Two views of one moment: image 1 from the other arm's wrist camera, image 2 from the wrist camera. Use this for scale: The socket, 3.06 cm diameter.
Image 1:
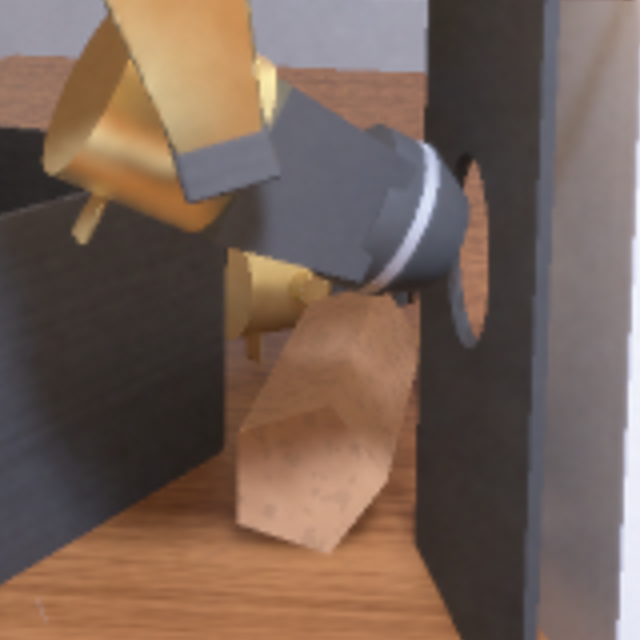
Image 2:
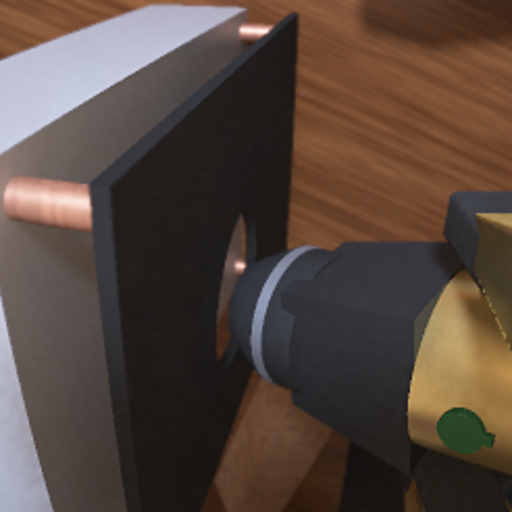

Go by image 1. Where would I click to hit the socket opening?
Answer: [466, 250]

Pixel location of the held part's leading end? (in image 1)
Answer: [438, 239]

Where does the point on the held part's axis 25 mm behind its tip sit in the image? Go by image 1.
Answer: [309, 181]

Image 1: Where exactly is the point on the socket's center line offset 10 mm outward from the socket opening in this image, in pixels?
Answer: [407, 251]

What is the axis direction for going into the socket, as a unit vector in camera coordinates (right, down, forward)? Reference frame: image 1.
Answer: [0.95, 0.00, 0.31]

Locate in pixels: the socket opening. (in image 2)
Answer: [238, 288]

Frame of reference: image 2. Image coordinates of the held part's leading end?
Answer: [258, 304]

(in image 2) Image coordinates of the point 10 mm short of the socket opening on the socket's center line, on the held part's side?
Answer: [287, 296]

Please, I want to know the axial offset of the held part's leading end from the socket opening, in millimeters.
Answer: 4

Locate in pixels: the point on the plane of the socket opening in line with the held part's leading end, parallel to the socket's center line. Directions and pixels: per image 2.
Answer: [236, 301]

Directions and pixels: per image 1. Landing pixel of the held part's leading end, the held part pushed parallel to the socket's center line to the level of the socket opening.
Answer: [464, 239]

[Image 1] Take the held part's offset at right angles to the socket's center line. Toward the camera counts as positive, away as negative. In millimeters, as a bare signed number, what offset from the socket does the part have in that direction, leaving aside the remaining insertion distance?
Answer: -2

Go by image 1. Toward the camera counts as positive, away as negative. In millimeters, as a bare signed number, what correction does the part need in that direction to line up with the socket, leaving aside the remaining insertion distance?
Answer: 2

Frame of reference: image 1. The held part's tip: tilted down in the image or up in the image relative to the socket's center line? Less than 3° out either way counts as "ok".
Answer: Down

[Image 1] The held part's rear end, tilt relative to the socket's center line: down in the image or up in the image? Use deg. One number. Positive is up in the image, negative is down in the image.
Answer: +23

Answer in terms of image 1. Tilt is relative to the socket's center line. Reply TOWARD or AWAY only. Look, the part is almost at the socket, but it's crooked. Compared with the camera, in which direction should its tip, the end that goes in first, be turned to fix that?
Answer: TOWARD

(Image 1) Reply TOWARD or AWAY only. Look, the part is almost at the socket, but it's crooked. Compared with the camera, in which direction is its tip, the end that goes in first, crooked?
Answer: AWAY
